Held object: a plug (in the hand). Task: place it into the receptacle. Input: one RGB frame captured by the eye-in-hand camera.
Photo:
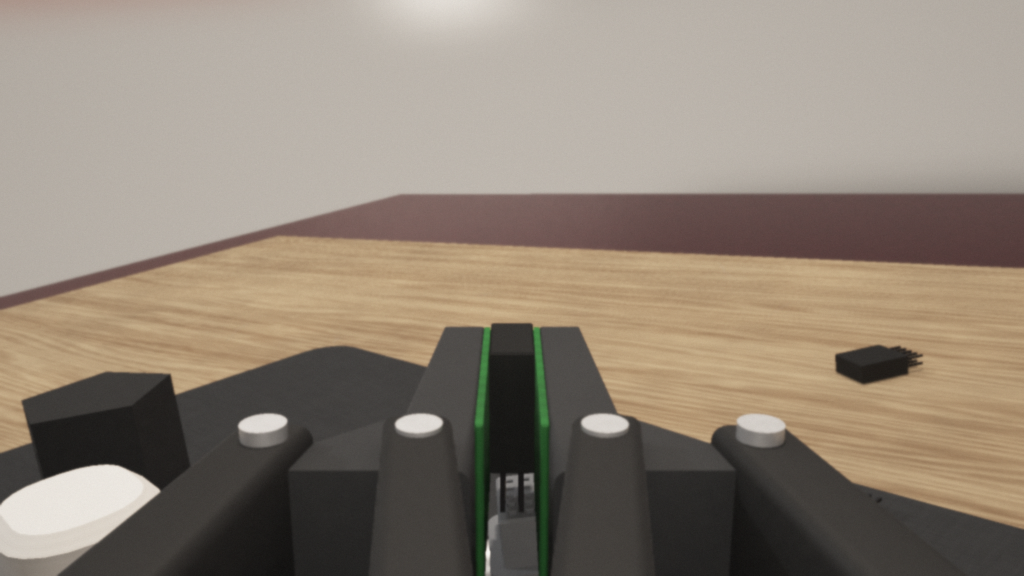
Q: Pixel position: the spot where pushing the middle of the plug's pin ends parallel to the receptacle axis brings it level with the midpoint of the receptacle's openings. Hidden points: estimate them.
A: [513, 502]

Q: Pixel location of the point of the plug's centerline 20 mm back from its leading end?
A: [512, 363]

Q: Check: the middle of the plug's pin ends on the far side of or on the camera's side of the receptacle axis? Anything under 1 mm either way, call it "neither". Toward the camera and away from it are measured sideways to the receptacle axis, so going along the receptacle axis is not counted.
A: camera's side

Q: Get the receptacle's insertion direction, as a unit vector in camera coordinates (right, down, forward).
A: [0.11, 0.96, 0.24]

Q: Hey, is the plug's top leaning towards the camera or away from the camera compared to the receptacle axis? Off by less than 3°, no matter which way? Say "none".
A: none

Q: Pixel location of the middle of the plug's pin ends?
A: [512, 493]

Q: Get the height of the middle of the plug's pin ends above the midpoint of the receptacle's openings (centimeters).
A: 0.15 cm

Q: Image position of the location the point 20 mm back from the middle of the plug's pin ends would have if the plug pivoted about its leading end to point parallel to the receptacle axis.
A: [496, 363]

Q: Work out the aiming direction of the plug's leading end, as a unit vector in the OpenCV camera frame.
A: [0.00, 0.97, 0.26]

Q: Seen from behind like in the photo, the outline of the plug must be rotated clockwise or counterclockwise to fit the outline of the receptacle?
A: counterclockwise

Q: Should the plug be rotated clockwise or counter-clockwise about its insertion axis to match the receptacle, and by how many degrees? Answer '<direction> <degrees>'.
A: counter-clockwise 2.5

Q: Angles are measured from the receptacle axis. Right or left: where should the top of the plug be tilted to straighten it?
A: left

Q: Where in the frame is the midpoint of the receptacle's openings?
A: [519, 495]
